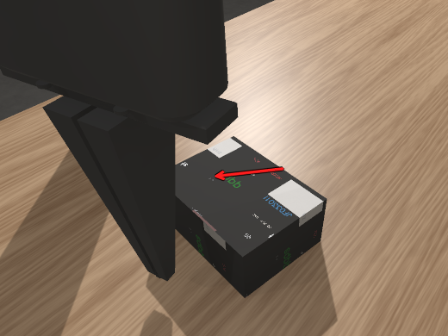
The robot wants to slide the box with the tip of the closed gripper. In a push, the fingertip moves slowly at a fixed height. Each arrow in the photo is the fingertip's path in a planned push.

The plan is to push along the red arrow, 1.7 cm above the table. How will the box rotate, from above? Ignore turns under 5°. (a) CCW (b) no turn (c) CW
a
